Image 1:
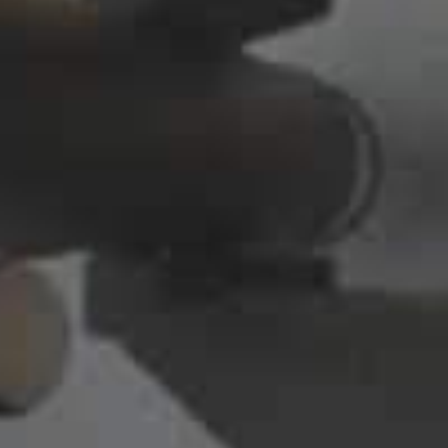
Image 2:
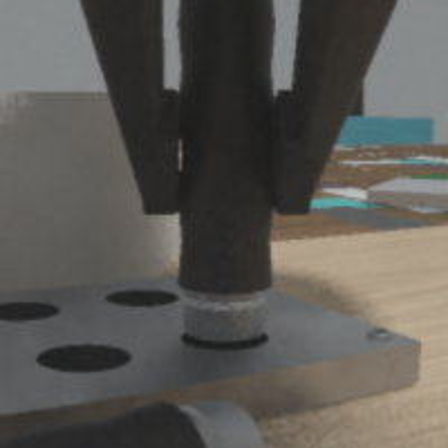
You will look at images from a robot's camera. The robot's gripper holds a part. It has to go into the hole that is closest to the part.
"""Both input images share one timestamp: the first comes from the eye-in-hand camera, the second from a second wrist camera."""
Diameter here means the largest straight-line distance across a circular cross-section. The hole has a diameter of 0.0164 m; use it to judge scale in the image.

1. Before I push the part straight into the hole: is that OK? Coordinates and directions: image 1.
Yes. It's lined up and straight, so slide it straight in.
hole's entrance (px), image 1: [299, 165]
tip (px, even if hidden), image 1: [295, 165]
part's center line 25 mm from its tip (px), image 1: [200, 150]
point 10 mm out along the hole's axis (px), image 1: [265, 160]
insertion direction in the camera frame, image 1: [0.48, 0.02, 0.88]
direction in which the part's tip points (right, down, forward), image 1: [0.48, 0.02, 0.88]
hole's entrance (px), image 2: [224, 337]
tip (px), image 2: [224, 330]
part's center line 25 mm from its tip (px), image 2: [226, 196]
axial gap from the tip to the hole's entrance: 1.3 mm
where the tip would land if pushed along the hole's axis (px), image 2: [224, 337]
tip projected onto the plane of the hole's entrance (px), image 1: [299, 165]
